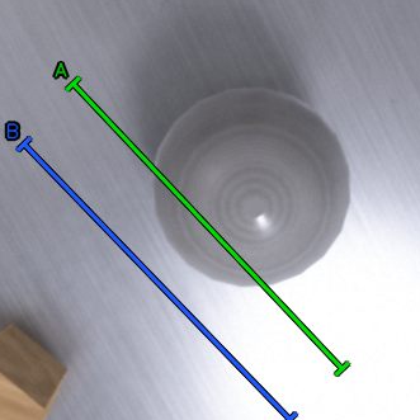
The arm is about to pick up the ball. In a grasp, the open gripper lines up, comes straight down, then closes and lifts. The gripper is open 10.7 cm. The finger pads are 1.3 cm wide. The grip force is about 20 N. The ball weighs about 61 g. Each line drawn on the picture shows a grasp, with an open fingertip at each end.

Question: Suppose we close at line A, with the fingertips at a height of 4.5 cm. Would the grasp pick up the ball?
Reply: No.
